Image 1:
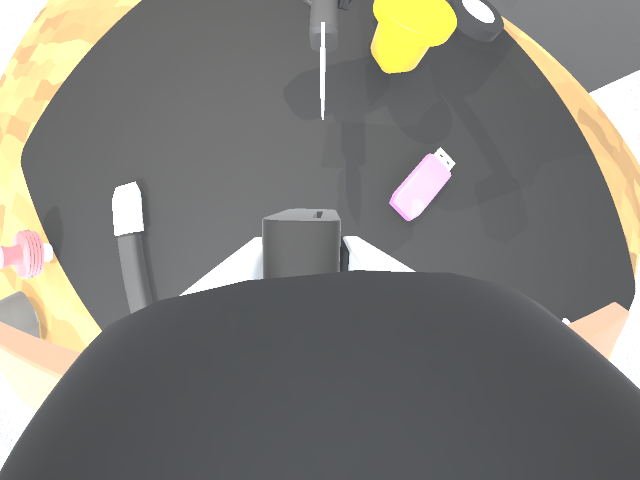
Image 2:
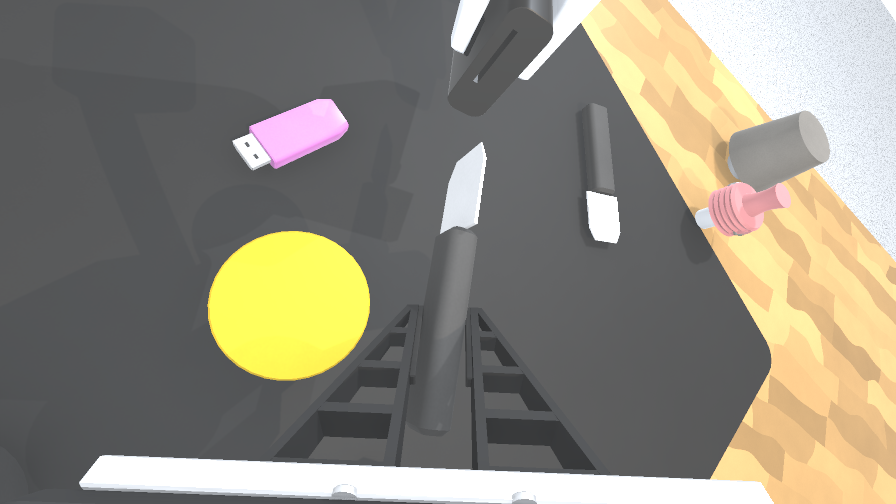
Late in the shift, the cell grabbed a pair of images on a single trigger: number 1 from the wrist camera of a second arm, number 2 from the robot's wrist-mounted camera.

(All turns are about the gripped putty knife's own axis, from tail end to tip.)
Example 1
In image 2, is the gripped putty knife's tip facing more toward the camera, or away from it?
away
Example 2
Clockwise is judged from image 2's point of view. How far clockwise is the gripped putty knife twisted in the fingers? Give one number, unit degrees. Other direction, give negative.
27
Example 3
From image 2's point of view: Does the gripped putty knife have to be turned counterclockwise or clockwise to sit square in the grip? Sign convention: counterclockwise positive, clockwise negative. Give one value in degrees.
27
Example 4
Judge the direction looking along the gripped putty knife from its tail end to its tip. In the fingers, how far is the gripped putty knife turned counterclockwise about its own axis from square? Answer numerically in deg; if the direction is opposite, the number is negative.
-27
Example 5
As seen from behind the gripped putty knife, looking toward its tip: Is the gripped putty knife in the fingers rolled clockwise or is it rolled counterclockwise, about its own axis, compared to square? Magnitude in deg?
clockwise, 27°
